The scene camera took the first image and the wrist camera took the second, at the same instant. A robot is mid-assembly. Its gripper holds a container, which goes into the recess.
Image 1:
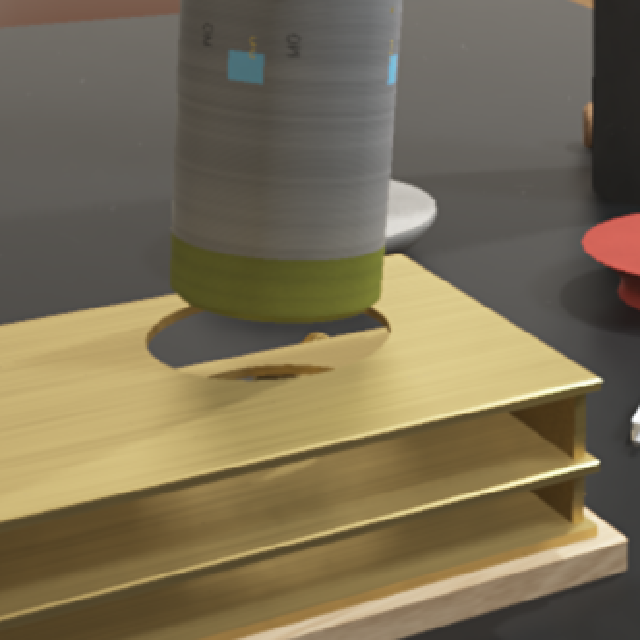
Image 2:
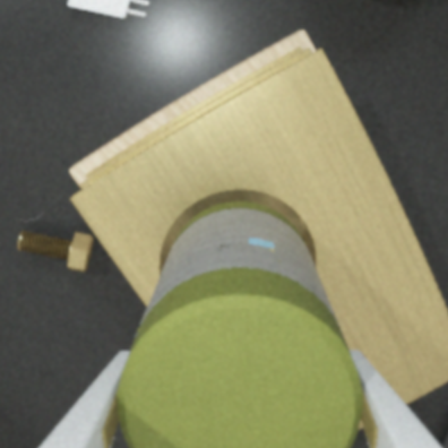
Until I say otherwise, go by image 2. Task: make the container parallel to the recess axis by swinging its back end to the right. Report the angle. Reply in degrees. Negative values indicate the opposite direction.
+4
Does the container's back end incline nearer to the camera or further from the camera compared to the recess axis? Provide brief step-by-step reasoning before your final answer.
Leading end at (239, 270)
50 mm back along its center line: (239, 320)
If it were straight, that would be at (256, 334)
The difference has a component of 17.0 px nearer to the camera
At about 3.08 px/mm, that's 17.0 / 3.08 = 5.5 mm
Its back end leans asin(5.5 / 50) = 6° that way, so its leading end points further from the camera
=> nearer
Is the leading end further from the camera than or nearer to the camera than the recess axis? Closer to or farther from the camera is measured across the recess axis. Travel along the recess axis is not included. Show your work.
Image 2: leading end at (239, 270), recess at (238, 266)
Image 1: leading end at (276, 295), recess at (269, 332)
Let g be the gap along the axis, d the offset away from image 2's camera, and s the offset to the right in image 2
s ≈ -0.1 mm
In image 2 it looks 1.5 mm out along the axis: 0.38 g + 0.93 d = 1.5
In image 1 it looks 9.1 mm out along the axis: 0.93 g - 0.03 d - 0.36 s = 9.1
Solving: g = 9.7 mm, d = -2.3 mm
=> nearer
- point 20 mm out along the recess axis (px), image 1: (264, 256)
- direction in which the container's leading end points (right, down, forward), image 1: [-0.09, 0.96, 0.27]
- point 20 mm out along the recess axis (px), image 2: (244, 287)
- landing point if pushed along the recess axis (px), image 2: (236, 260)
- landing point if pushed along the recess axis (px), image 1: (278, 331)
